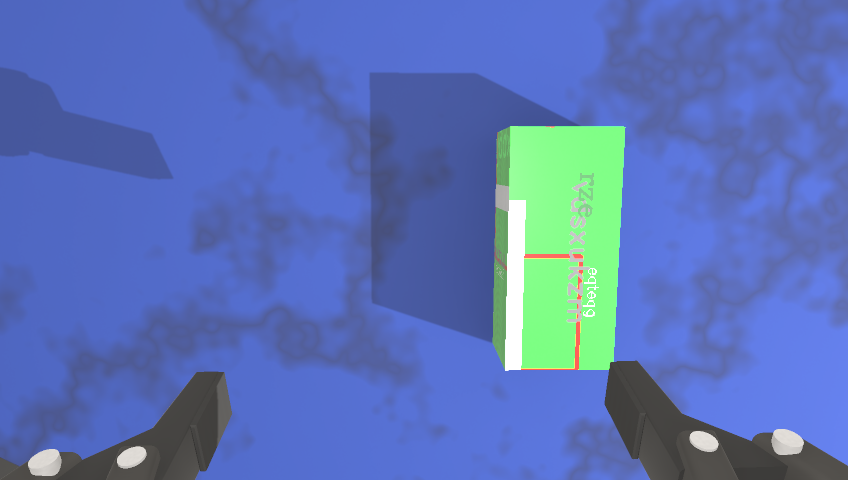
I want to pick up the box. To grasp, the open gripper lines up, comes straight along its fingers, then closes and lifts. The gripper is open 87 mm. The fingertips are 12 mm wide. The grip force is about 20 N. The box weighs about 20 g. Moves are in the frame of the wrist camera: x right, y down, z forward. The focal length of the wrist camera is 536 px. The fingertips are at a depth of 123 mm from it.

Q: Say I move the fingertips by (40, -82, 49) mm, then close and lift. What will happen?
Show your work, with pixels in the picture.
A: Open fingertips: (410, 93) and (679, 88)
Their height above the table: 20 mm
Way in: clear.
Between the pads: nothing. They close 3 mm to the side of it.
Answer: The fingers miss it, and close on air.

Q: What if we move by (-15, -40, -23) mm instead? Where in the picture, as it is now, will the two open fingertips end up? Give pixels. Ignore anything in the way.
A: (105, 211) and (570, 201)
